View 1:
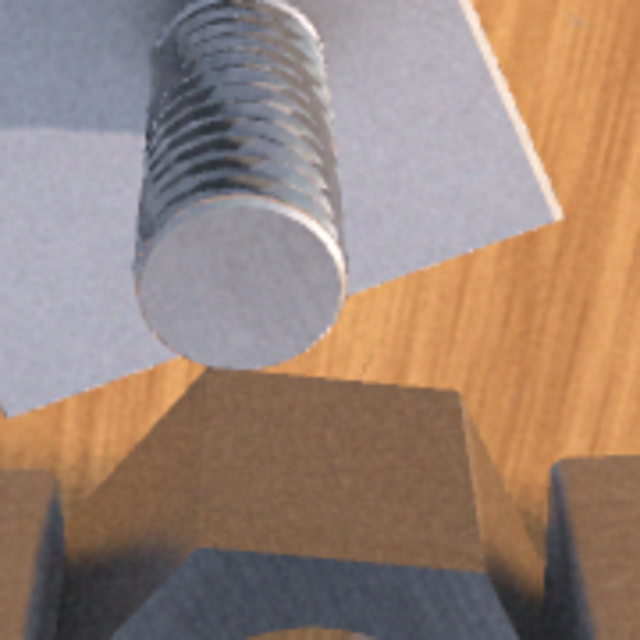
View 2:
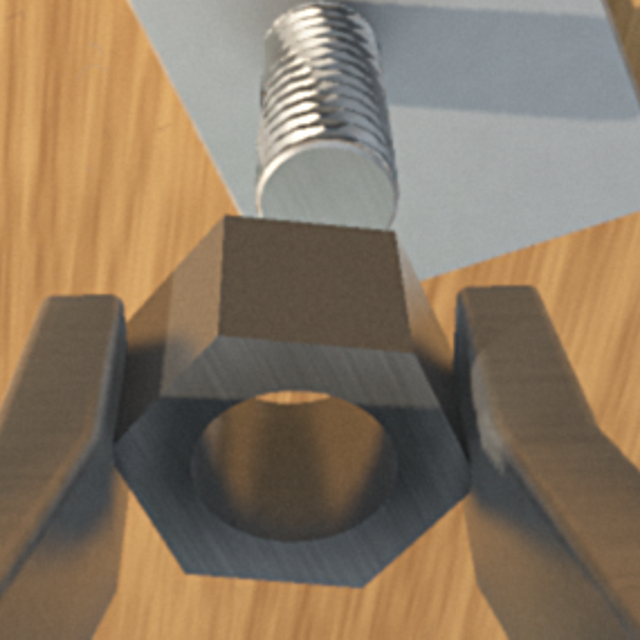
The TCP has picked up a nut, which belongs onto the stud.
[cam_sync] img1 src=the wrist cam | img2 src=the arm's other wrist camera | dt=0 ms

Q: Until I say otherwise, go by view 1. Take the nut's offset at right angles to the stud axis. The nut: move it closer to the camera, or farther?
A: Closer

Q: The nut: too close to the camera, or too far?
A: Too far

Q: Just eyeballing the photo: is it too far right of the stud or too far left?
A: It's too far right.

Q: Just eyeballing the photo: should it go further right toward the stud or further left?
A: It should go further left.

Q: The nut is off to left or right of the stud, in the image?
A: Right
